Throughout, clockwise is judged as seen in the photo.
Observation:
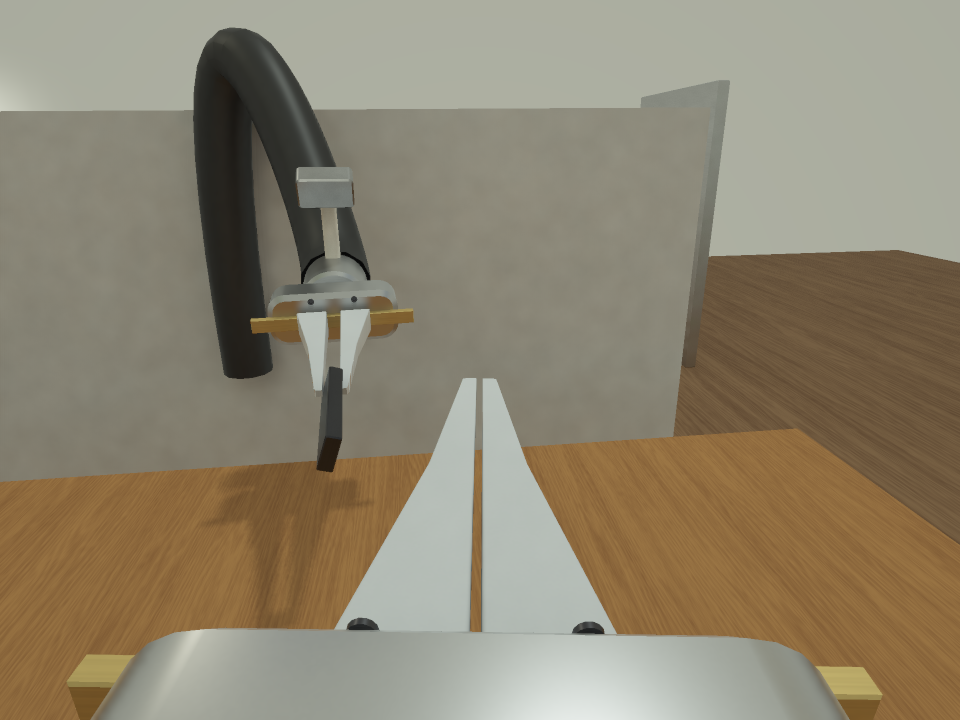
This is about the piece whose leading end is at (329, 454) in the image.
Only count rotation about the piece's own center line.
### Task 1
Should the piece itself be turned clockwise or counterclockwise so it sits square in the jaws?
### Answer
counterclockwise
